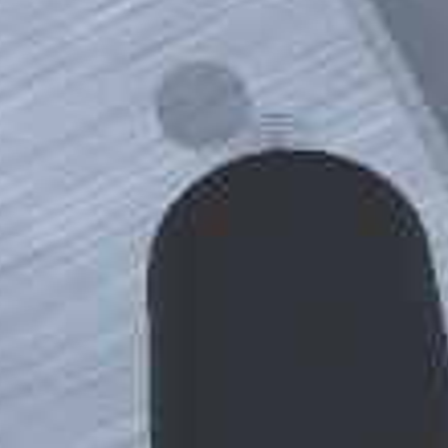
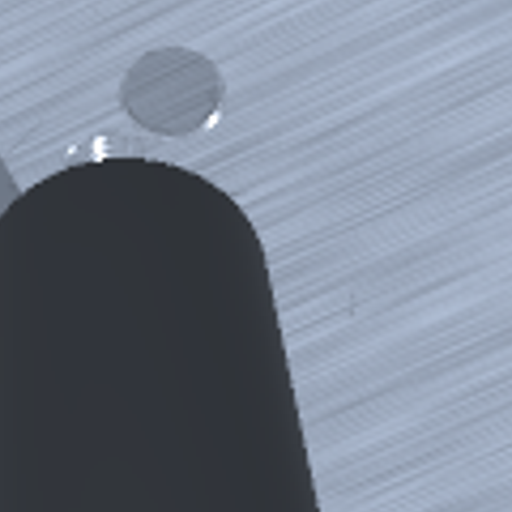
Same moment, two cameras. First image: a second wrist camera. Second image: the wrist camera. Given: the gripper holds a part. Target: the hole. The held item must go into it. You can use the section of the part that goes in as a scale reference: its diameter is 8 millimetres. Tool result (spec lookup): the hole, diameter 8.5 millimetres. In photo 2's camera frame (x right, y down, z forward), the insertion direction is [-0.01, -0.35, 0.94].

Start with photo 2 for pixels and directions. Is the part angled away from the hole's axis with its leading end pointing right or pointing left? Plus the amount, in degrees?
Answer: 1 deg left

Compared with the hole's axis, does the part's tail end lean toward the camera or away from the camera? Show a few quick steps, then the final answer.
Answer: Leading end at (107, 170)
30 mm back along its center line: (131, 370)
If it were straight, that would be at (129, 385)
The difference has a component of 13.9 px toward the camera
At about 11.92 px/mm, that's 13.9 / 11.92 = 1.2 mm
Its tail end leans asin(1.2 / 30) = 2° that way, so its leading end points away from the camera
So: toward

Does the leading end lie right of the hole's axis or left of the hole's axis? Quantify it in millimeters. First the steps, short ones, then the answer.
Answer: Leading end at (107, 170), hole at (172, 95)
Gap along the axis ≈ 10.5 mm
Pushed straight in, it lands at (101, 109)
Its miss has a component of 72.4 px left
Scale that way ≈ 11.41 px/mm
Offset = 72.4 / 11.41 = 6.3 mm
So: 6.3 mm left
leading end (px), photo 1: (277, 150)
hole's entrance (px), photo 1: (201, 109)
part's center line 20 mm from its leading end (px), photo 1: (290, 280)
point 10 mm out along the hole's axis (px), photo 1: (204, 161)
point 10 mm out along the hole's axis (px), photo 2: (181, 152)
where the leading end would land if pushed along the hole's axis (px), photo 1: (270, 95)

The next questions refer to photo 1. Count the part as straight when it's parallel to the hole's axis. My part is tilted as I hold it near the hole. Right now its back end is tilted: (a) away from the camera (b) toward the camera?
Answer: a

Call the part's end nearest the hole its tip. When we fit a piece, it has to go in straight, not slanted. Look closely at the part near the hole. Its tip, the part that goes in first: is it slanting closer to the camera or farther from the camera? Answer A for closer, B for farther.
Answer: A
